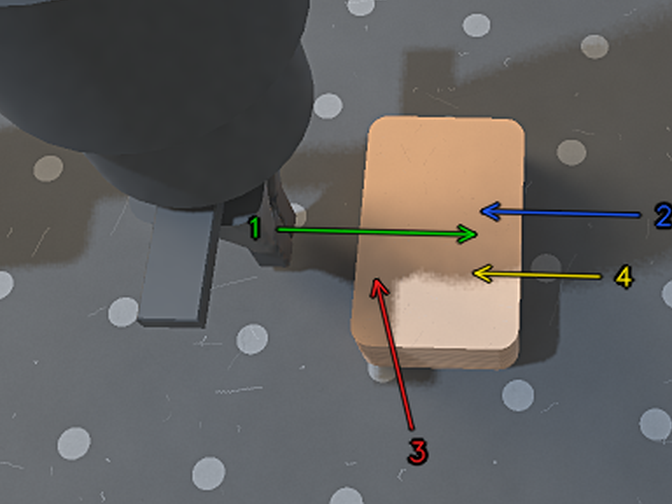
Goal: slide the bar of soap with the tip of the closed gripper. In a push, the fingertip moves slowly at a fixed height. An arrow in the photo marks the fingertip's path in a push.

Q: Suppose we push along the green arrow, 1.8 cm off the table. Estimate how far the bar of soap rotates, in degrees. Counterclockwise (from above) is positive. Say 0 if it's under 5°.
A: 0
